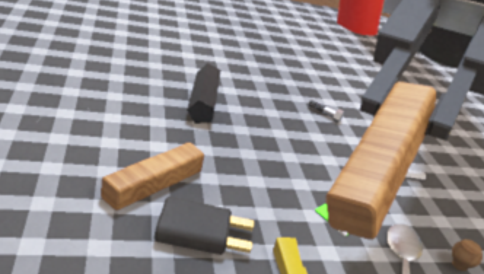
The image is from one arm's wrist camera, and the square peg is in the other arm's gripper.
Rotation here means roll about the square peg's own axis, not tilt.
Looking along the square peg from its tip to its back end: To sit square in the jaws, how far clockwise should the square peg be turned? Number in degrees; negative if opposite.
11
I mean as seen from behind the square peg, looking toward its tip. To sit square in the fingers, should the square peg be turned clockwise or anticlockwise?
Anticlockwise
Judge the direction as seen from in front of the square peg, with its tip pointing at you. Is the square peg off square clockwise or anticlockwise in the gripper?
Anticlockwise
